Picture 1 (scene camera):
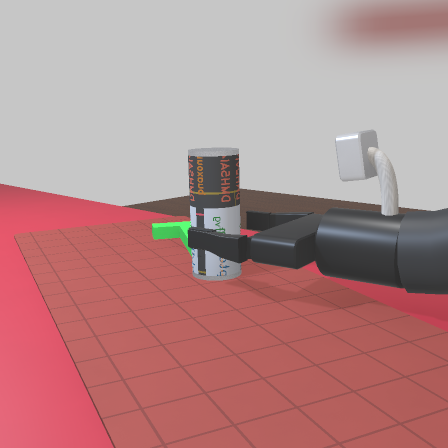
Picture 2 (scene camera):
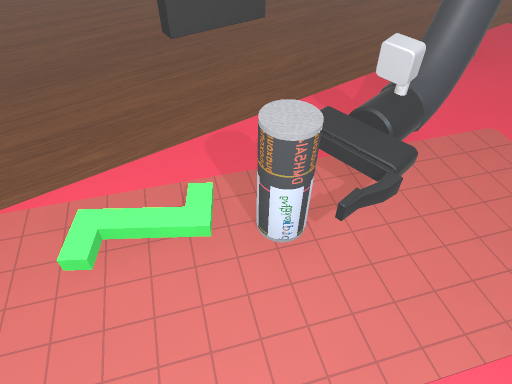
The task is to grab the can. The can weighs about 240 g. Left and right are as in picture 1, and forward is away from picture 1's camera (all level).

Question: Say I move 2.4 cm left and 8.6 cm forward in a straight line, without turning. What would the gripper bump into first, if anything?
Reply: The can
